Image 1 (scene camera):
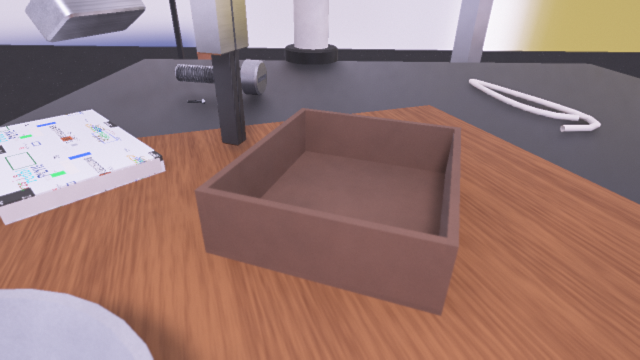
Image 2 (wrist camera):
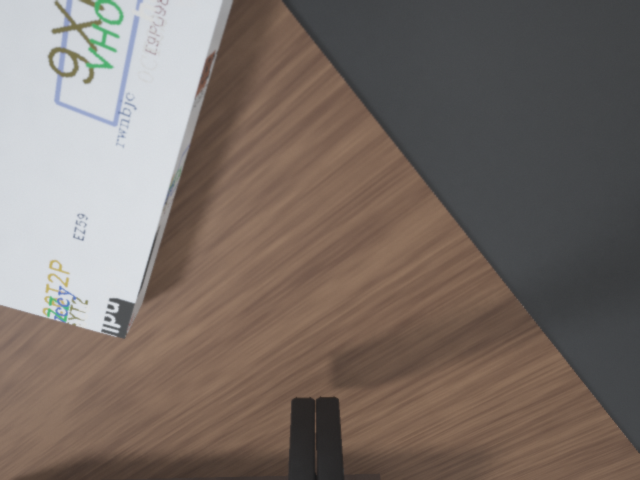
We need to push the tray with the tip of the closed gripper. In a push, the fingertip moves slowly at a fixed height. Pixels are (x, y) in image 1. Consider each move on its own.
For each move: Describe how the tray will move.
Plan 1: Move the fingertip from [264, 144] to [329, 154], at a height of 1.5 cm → It slides, and turns clockwise by about 15° (seen from above).
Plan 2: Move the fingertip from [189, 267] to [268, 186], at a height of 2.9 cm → It slides, and turns clockwise by about 10° (seen from above).
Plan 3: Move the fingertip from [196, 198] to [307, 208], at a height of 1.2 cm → It slides, and turns counterclockwise by about 15° (seen from above).
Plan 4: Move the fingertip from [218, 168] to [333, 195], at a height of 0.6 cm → It slides along with almost no turn.
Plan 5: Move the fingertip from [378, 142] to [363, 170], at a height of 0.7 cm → It slides along with almost no turn.
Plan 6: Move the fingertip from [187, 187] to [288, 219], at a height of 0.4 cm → It slides, and turns counterclockwise by about 15° (seen from above).
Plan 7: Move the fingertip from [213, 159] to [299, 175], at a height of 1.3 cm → It slides along with almost no turn.
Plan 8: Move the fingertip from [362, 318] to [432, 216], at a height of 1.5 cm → It slides, and turns counterclockwise by about 25° (seen from above).
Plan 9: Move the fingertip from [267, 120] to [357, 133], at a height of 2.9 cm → It slides, and turns clockwise by about 25° (seen from above).
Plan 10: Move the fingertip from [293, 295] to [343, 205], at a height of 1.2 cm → It slides along with almost no turn.
